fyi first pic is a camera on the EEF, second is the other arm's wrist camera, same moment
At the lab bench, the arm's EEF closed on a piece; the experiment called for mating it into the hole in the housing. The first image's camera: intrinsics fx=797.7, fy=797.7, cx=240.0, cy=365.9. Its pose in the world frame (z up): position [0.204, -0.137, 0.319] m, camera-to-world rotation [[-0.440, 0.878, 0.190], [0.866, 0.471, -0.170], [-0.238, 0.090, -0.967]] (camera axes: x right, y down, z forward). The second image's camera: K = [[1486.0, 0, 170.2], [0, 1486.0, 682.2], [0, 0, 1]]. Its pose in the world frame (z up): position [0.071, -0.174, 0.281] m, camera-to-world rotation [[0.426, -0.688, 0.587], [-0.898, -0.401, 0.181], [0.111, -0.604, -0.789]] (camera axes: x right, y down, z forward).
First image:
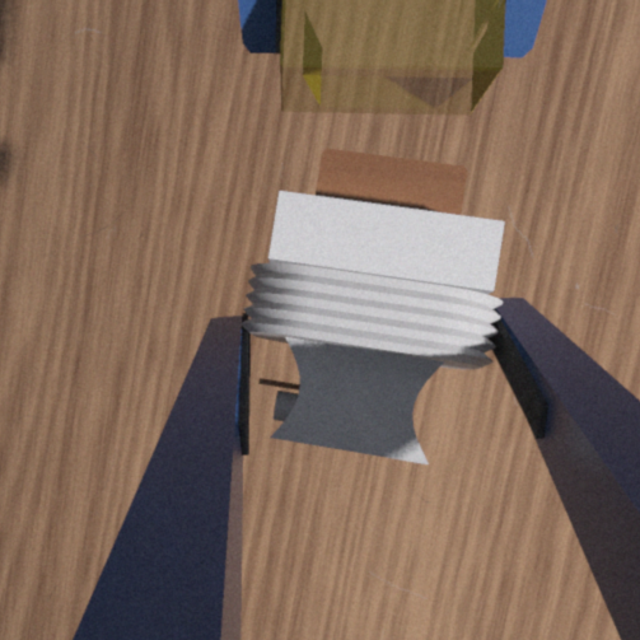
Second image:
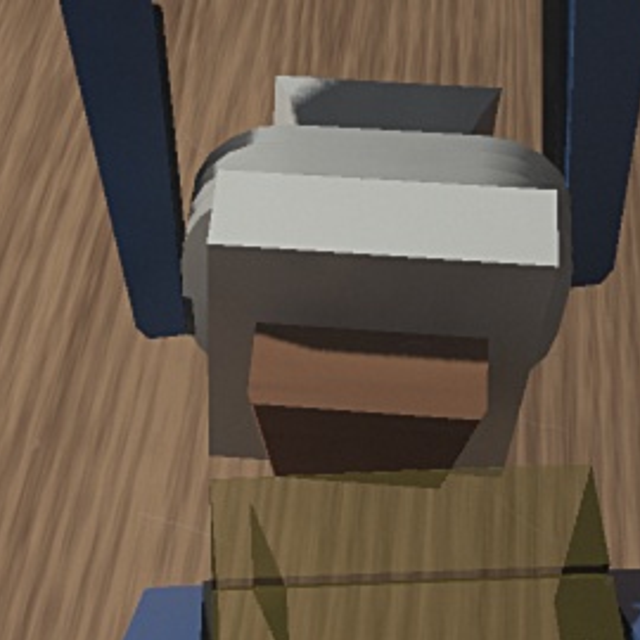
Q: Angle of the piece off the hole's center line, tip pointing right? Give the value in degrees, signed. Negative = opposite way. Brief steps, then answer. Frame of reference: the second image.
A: Tip at (360, 448)
30 mm back along its center line: (374, 244)
If it were straight, that would be at (343, 247)
The difference has a component of 31.4 px right
At about 8.79 px/mm, that's 31.4 / 8.79 = 3.6 mm
Its tail end leans asin(3.6 / 30) = 7° that way, so its tip points left
Answer: -7
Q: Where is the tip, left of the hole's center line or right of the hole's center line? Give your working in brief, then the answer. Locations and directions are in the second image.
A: Tip at (360, 448), hole at (391, 540)
Gap along the axis ≈ 12.7 mm
Pushed straight in, it lands at (369, 545)
Its miss has a component of 22.7 px left
Scale that way ≈ 10.08 px/mm
Offset = 22.7 / 10.08 = 2.3 mm
Answer: Left
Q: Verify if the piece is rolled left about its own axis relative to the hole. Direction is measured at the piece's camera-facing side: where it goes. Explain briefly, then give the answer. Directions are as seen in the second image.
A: Across its tip, its midline runs from (253, 440) to (469, 456)
Matched to the hole, that would run from (253, 443) to (470, 453)
So it's rolled about 2° right
Answer: No
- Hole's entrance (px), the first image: (382, 93)
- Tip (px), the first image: (391, 166)
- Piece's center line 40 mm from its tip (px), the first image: (355, 392)
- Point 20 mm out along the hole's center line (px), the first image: (377, 207)
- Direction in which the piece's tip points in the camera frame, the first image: [0.16, -0.99, 0.02]
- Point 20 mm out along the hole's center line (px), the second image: (377, 390)
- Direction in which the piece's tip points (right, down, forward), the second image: [-0.12, 0.86, -0.50]
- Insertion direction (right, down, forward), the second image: [0.00, 0.86, -0.52]
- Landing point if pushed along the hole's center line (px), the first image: (394, 94)
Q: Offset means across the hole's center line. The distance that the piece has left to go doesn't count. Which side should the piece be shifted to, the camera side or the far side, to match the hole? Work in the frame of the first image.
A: The camera side, 0.9 mm.
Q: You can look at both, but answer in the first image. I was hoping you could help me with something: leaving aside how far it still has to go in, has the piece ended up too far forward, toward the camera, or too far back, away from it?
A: back
